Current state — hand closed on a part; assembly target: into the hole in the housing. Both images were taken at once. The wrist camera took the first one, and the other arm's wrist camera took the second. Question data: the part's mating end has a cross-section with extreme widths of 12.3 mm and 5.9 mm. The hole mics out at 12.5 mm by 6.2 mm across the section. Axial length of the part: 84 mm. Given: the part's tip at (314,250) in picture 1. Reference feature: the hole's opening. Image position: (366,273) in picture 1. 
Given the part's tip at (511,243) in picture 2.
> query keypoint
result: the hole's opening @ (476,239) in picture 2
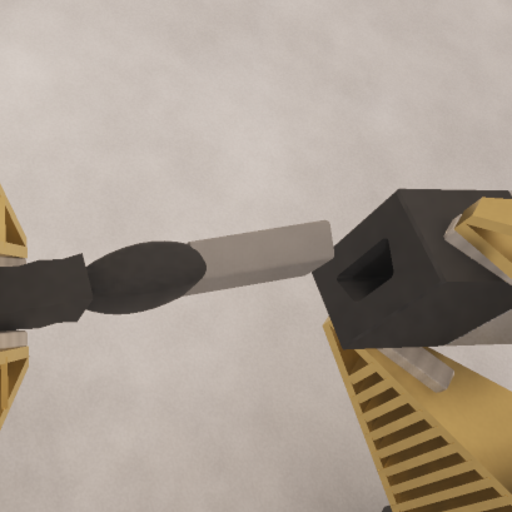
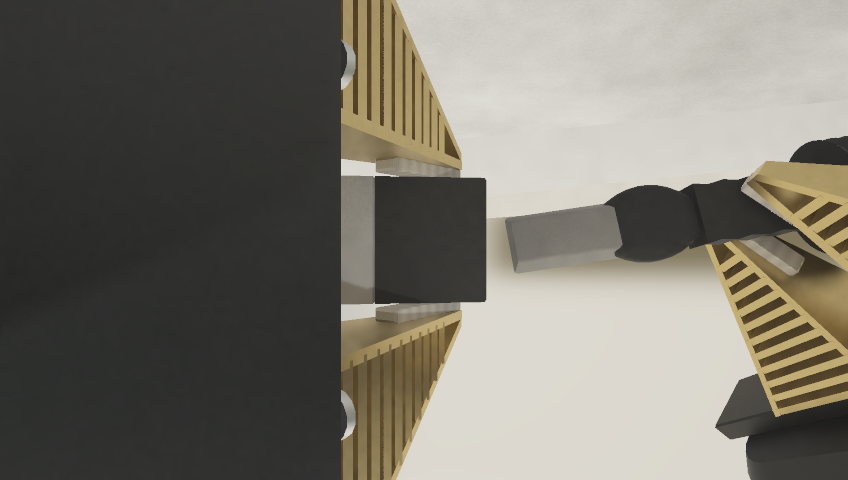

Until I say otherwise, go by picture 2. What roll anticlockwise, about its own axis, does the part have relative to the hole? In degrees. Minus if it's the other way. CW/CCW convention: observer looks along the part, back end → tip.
-11.0

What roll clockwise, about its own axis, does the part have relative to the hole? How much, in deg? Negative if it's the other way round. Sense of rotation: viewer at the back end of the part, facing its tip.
+11.0

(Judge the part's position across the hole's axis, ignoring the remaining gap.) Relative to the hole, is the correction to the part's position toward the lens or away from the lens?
Toward the lens

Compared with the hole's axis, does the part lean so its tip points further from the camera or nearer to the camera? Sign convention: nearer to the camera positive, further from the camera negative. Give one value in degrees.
-5.0

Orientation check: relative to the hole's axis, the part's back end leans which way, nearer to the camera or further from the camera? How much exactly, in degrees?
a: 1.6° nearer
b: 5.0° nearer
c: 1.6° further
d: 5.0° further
b

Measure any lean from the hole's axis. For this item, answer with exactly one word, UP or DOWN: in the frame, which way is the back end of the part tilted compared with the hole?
UP

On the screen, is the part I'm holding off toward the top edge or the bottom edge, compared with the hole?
bottom

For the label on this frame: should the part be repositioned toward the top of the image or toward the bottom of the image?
Top
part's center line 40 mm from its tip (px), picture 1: (73,290)
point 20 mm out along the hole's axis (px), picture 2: (571,239)
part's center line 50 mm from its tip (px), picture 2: (740,209)
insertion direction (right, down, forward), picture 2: [-0.99, 0.00, -0.13]
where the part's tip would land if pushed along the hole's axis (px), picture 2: (471,244)
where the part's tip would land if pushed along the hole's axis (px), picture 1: (360,250)

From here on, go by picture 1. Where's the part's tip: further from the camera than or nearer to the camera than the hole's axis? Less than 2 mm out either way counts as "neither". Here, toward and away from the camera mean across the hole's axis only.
neither

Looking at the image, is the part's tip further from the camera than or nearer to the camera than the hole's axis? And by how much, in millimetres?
further, 1.4 mm

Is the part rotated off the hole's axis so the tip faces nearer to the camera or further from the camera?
nearer
